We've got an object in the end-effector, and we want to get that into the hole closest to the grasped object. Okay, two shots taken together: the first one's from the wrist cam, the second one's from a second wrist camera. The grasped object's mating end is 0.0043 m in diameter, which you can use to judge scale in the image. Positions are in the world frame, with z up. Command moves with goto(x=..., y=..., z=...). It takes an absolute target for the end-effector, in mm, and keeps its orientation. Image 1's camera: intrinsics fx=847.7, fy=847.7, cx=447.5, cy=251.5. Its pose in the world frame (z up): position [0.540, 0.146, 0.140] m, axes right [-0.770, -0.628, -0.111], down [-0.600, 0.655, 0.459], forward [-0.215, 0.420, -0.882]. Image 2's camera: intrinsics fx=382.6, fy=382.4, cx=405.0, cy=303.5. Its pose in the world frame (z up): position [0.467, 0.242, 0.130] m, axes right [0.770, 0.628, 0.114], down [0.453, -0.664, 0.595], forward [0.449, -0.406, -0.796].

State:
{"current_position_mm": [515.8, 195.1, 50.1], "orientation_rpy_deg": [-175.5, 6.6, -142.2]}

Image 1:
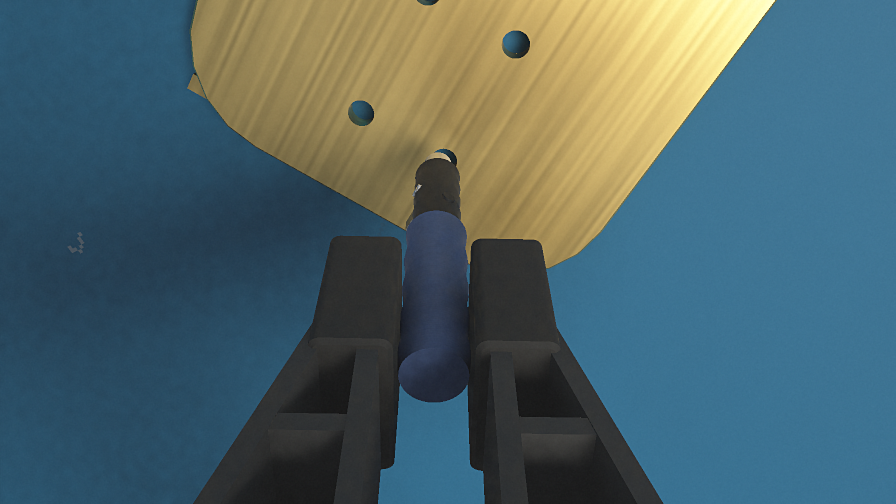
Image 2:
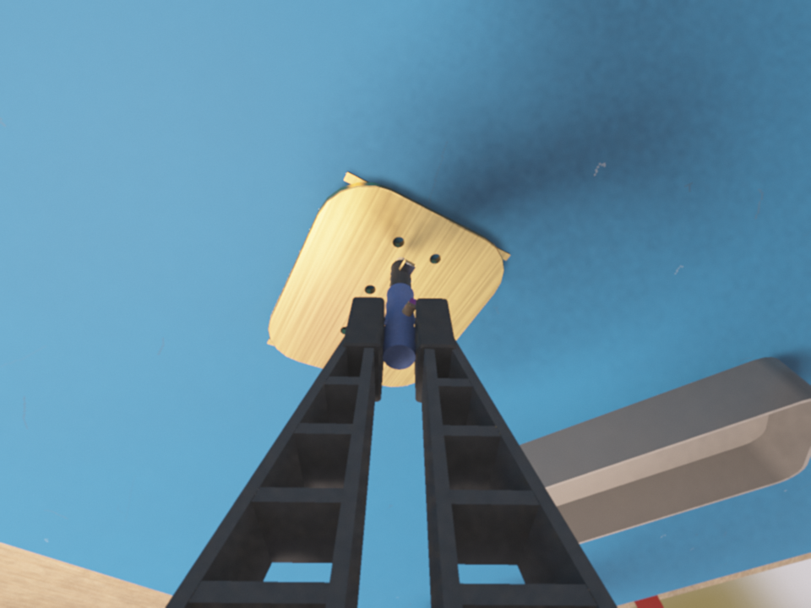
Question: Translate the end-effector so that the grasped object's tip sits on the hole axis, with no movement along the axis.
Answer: goto(x=513.9, y=197.6, z=50.1)
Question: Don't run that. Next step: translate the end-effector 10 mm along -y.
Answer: goto(x=515.8, y=185.1, z=50.1)
